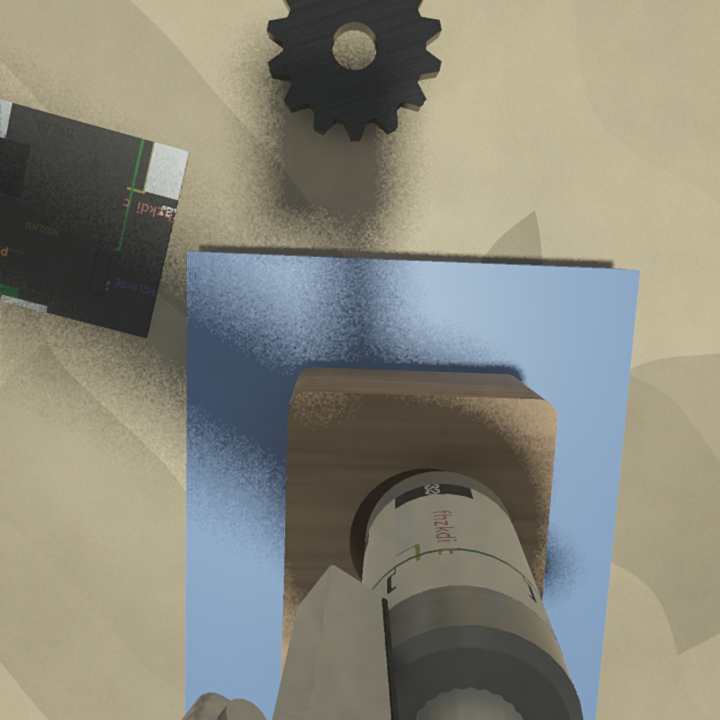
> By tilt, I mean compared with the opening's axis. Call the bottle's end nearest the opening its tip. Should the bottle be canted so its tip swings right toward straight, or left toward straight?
Left
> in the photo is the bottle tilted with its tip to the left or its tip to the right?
right
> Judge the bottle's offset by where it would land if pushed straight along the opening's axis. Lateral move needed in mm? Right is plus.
-3.3 mm
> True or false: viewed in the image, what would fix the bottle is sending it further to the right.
False
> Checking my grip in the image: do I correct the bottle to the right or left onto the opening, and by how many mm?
Left, 3.3 mm
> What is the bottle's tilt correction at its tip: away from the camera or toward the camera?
The tip needs 2° away from the camera.
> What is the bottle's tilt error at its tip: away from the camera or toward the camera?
The tip is off by 2° toward the camera.
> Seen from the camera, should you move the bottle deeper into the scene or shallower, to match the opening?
Deeper
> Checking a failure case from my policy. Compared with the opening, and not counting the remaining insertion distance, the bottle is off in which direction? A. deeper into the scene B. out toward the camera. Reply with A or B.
B
